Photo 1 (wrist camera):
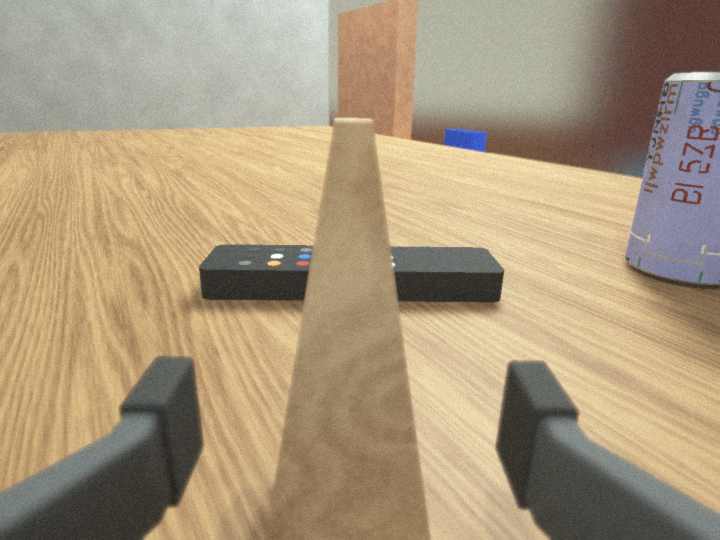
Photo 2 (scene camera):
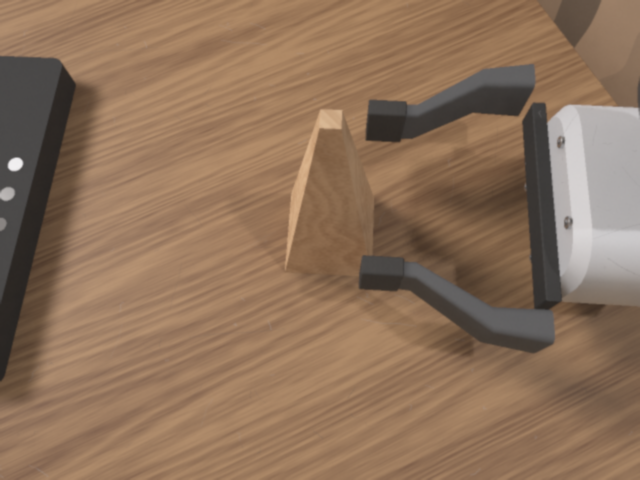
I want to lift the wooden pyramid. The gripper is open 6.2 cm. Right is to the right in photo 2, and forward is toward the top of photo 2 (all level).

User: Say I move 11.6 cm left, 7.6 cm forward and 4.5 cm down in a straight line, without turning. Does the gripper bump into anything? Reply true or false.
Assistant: true
